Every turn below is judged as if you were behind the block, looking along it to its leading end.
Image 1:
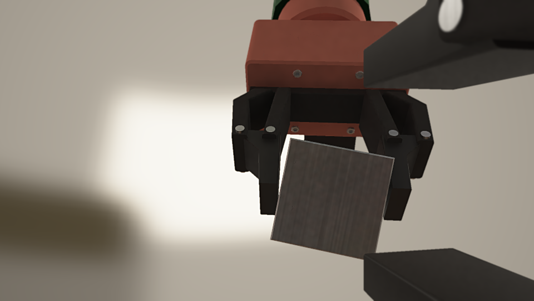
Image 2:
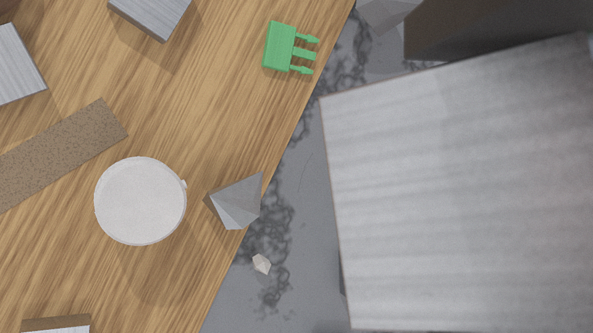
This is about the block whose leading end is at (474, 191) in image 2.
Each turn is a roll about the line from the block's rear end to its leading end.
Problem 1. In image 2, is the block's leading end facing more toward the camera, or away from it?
away

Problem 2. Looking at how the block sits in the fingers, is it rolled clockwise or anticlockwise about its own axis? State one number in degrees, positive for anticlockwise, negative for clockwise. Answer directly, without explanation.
9
